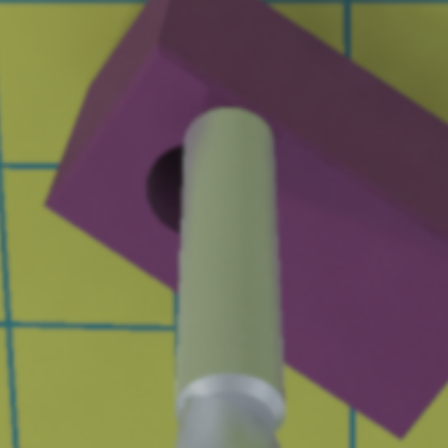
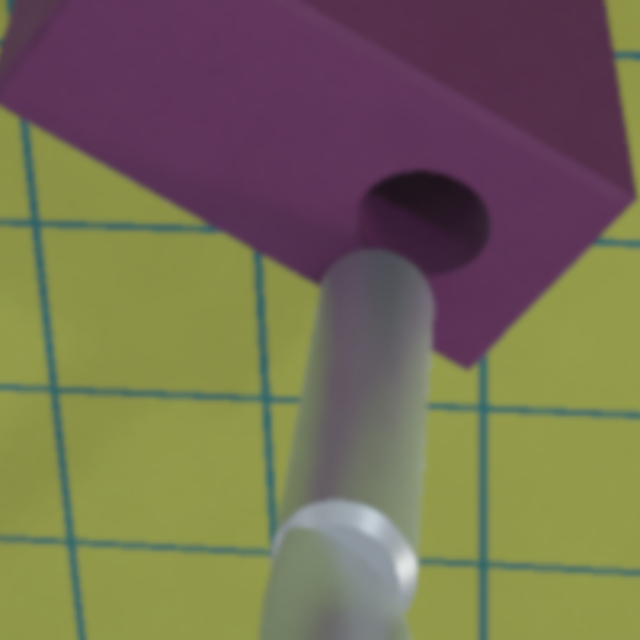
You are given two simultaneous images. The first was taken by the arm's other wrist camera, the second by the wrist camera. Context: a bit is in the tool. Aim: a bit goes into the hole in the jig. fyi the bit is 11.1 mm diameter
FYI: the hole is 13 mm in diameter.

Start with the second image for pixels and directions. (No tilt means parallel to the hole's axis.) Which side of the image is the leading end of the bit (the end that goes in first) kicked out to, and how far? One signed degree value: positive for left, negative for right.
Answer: -3°

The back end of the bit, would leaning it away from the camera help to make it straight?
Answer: Yes

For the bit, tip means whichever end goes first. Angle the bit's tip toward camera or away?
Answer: toward

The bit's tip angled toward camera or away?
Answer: away

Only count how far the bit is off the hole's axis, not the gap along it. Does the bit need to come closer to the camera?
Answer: Yes.

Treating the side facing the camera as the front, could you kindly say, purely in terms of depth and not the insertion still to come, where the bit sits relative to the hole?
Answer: Behind it

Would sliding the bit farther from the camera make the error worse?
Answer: Yes

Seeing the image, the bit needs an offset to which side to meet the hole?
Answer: The right

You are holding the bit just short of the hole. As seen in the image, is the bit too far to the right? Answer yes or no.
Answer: No

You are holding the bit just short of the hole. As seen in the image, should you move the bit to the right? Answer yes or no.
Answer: Yes
